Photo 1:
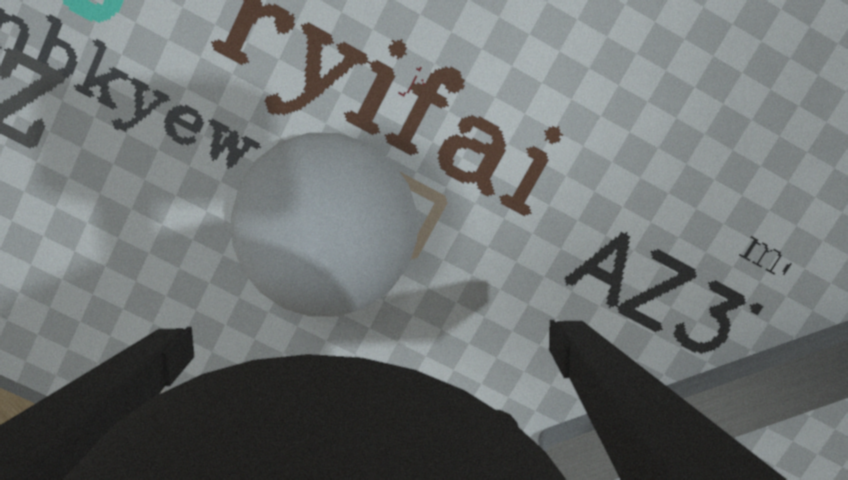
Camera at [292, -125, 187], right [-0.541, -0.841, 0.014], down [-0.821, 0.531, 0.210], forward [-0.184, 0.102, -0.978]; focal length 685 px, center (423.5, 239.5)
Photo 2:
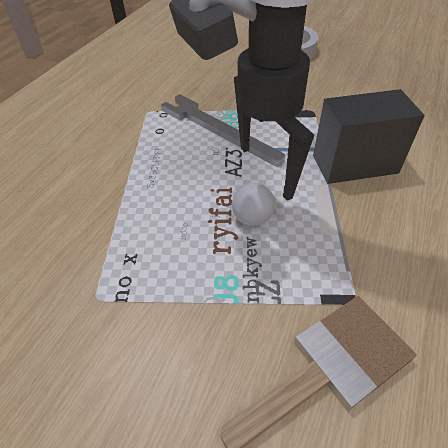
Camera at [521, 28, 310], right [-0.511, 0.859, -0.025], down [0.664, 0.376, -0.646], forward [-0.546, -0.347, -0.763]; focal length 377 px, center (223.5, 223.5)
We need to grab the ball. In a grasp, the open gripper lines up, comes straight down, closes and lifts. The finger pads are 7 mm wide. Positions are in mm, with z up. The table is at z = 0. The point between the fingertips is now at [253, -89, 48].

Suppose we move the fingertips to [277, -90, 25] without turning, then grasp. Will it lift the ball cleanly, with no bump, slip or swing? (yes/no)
yes

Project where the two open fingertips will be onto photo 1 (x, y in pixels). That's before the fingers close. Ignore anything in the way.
[167, 229] and [484, 223]
